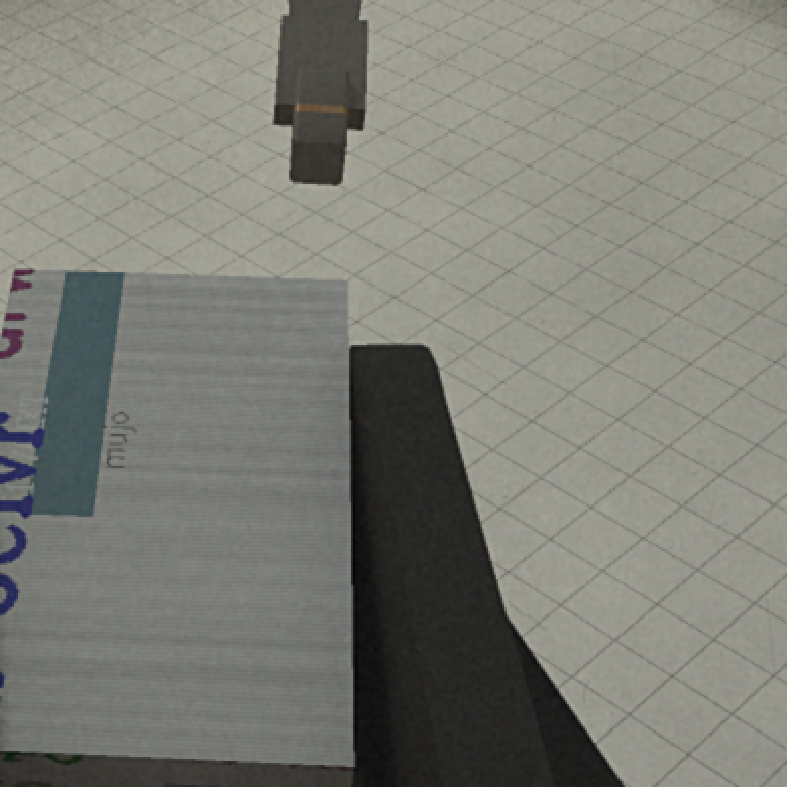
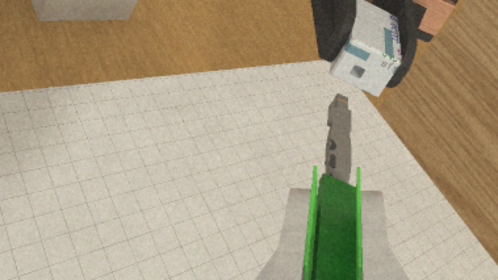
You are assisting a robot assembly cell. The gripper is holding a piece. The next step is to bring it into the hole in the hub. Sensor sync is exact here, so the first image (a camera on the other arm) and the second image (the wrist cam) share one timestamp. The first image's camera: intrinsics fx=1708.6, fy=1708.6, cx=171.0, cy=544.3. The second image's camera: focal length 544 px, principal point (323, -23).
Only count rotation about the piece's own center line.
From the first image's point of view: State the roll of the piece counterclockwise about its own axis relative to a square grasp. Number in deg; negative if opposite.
26
